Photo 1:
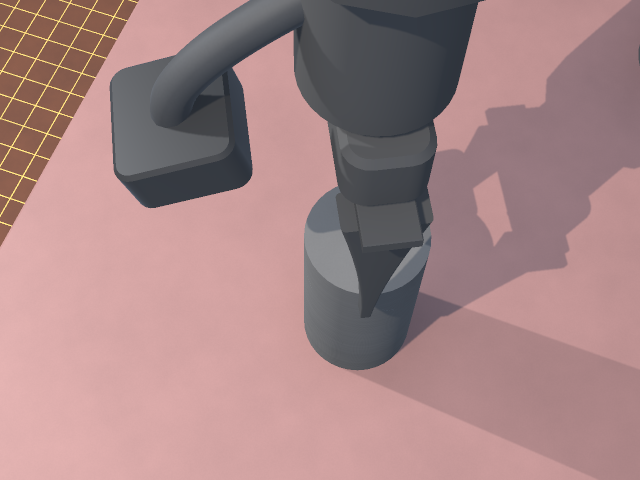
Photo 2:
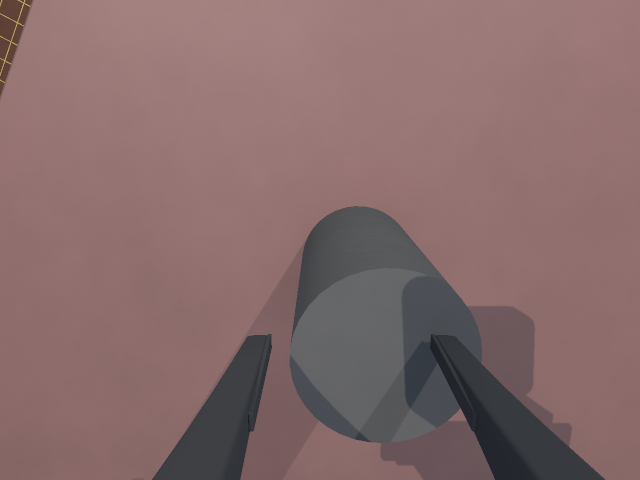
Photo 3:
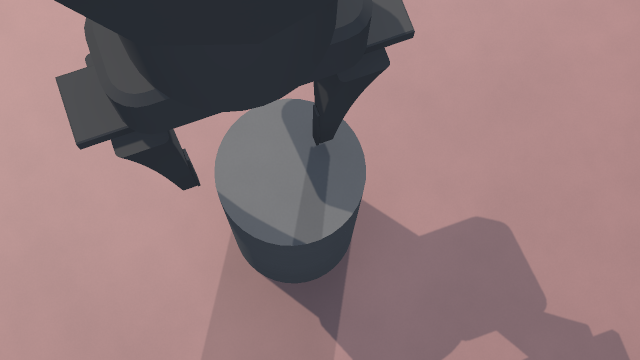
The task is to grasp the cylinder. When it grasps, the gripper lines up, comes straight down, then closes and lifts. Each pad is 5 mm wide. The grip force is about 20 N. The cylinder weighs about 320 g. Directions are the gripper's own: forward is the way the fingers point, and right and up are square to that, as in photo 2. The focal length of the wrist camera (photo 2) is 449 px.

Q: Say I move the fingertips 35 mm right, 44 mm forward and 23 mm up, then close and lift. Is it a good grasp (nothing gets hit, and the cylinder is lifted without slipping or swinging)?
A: No
